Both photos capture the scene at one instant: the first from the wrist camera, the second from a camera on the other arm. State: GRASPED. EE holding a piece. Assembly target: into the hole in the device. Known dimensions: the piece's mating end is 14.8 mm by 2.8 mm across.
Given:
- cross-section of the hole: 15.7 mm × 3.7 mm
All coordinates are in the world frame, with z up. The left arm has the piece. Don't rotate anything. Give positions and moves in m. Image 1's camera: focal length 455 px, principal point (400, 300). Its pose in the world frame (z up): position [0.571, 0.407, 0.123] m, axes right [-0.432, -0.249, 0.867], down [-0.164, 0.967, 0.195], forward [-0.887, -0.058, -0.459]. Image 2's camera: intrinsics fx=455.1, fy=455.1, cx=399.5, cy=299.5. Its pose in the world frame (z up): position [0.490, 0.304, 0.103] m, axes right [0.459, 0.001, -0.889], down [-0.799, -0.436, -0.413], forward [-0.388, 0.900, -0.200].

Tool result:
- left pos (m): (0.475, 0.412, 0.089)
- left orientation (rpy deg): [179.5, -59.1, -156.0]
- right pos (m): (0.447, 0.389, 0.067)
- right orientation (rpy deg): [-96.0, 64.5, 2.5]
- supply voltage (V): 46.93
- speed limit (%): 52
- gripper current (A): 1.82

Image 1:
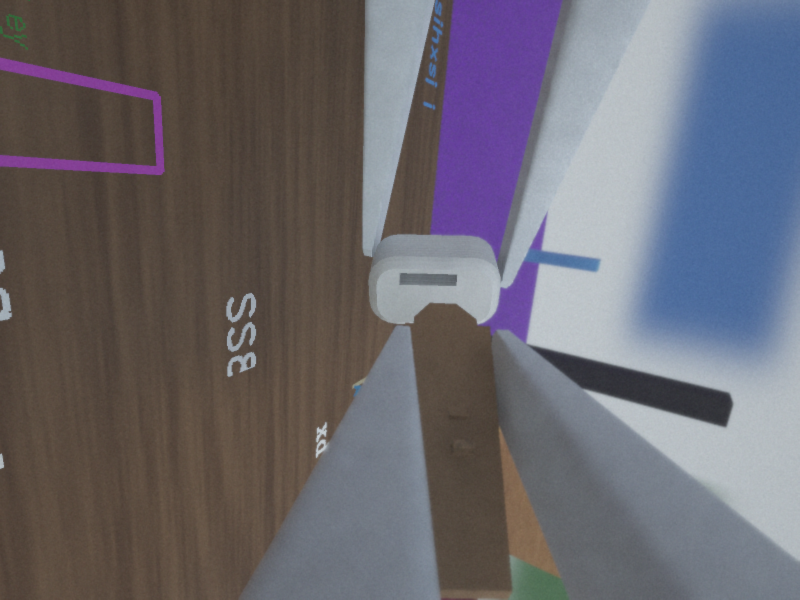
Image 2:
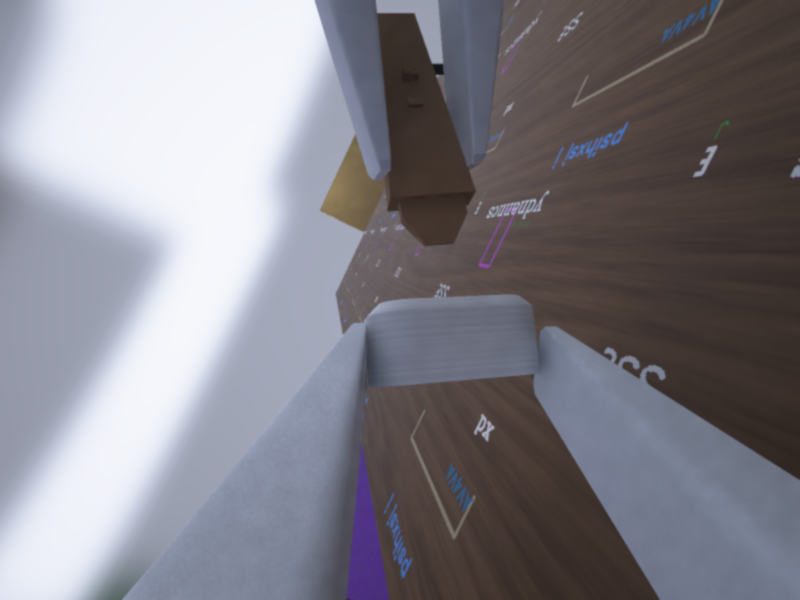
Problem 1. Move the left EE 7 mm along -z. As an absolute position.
(0.475, 0.412, 0.082)
